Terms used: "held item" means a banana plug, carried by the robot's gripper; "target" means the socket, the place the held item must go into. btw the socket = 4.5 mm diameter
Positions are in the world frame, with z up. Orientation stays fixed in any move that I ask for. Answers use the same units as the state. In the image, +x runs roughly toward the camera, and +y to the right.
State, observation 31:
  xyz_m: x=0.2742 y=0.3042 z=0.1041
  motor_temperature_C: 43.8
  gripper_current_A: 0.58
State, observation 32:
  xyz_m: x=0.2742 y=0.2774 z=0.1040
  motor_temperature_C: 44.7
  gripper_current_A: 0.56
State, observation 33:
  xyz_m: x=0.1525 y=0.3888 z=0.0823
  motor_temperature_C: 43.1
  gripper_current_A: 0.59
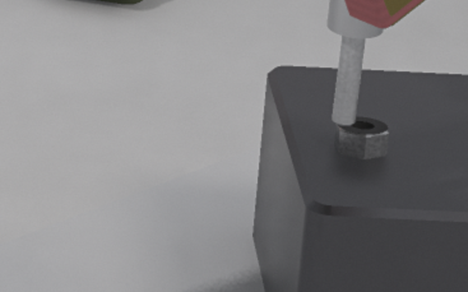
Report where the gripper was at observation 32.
x=0.2742 y=0.2774 z=0.1040
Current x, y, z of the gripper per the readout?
x=0.1525 y=0.3888 z=0.0823
